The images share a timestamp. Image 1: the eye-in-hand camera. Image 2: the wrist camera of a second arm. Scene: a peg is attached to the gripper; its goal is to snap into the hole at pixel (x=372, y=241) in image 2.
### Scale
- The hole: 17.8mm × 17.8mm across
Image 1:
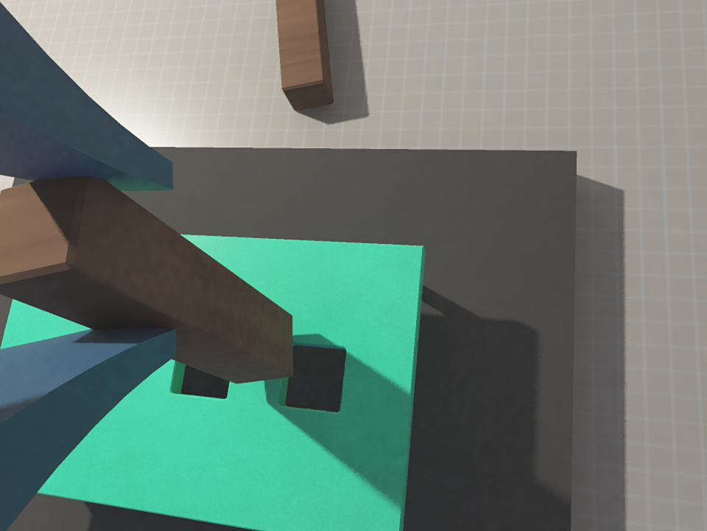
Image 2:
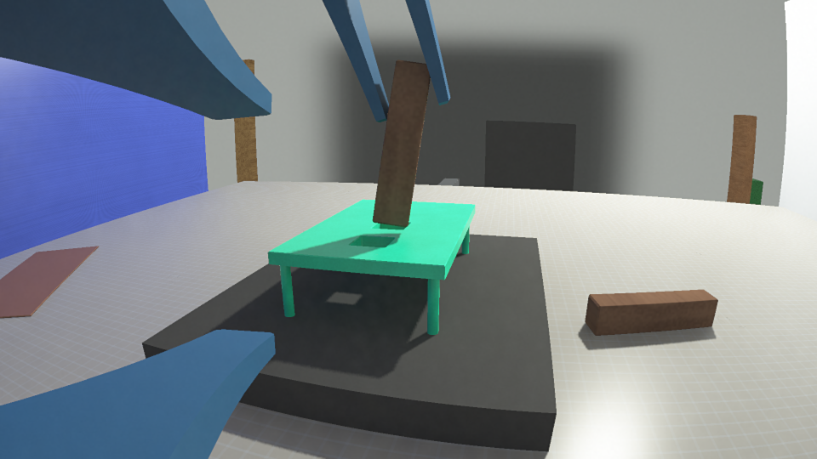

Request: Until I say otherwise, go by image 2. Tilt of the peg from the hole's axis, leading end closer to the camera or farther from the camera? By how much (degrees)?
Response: 5° closer
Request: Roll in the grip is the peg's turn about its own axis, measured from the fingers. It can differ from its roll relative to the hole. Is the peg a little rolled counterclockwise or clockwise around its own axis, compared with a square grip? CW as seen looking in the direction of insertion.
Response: Counterclockwise
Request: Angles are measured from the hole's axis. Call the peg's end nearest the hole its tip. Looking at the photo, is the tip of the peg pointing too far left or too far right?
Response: It's pointing too far left.
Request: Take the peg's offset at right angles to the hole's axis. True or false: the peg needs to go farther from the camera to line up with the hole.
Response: False
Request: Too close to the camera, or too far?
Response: Too far.
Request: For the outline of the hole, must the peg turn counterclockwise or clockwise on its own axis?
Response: Clockwise
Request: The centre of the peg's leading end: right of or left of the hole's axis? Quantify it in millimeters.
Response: 9.2 mm right
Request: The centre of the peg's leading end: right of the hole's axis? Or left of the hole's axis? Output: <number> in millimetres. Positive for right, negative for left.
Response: 9.2
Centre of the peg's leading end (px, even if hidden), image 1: x=265, y=349
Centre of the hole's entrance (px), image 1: x=312, y=376
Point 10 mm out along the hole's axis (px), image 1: x=302, y=374
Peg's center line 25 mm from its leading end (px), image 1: x=217, y=324
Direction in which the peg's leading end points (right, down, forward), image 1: [0.31, 0.37, 0.87]
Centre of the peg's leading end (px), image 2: x=391, y=223
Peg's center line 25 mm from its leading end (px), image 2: x=398, y=173
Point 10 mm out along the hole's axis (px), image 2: x=372, y=220
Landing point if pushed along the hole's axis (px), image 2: x=391, y=235
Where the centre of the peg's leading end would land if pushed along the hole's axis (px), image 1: x=272, y=352
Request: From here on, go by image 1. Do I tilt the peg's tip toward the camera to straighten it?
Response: No.
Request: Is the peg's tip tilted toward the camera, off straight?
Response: Yes.
